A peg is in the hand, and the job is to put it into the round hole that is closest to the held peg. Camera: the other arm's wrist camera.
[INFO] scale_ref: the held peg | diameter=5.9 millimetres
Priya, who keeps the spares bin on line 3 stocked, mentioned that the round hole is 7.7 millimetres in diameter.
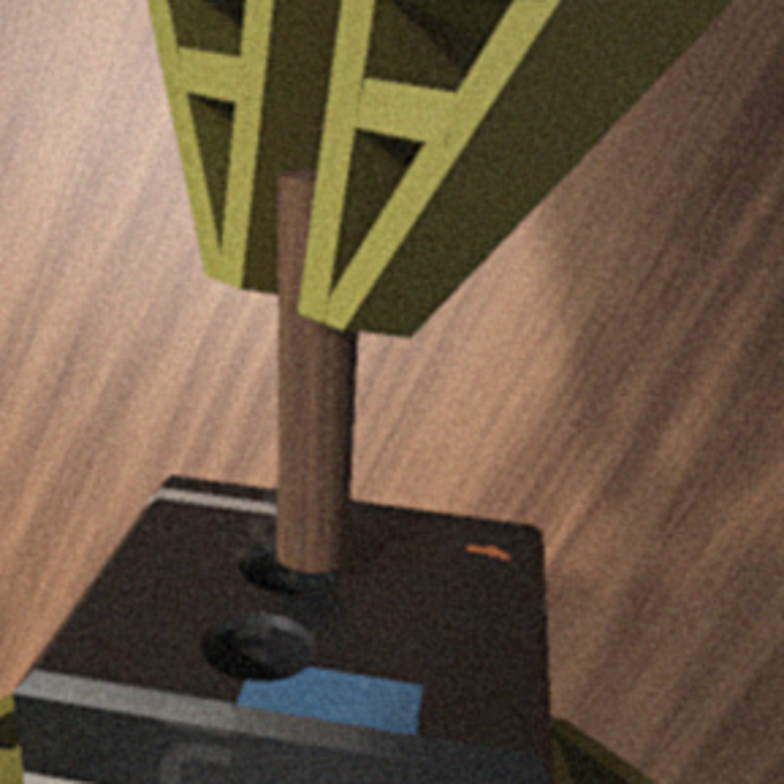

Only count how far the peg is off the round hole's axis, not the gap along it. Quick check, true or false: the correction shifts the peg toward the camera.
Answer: False
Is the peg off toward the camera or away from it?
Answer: toward
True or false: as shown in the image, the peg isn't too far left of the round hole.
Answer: True
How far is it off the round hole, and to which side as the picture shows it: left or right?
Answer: 1.8 mm to the right
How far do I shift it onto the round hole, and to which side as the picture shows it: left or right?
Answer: 1.8 mm to the left
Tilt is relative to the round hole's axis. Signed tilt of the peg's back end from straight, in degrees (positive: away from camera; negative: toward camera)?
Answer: +3°
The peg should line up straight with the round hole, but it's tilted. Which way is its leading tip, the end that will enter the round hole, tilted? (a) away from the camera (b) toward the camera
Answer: b
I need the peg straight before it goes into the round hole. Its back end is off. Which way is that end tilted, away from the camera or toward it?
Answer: Away from the camera.
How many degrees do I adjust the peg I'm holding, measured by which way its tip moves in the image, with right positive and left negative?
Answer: -3°
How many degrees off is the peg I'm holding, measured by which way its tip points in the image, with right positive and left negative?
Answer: 3°
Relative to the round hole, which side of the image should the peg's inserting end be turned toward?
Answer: Left
